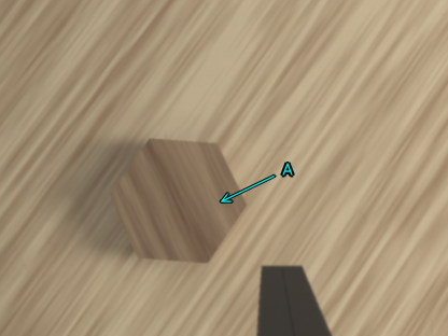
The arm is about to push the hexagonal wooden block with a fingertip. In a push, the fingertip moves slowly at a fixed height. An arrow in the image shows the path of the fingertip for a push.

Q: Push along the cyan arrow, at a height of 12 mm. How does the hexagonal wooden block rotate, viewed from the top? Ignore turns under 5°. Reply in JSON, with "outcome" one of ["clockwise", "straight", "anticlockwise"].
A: {"outcome": "clockwise"}

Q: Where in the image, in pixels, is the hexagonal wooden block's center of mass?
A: (180, 200)

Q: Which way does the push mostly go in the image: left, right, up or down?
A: left

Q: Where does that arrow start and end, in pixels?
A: From (274, 175) to (221, 201)
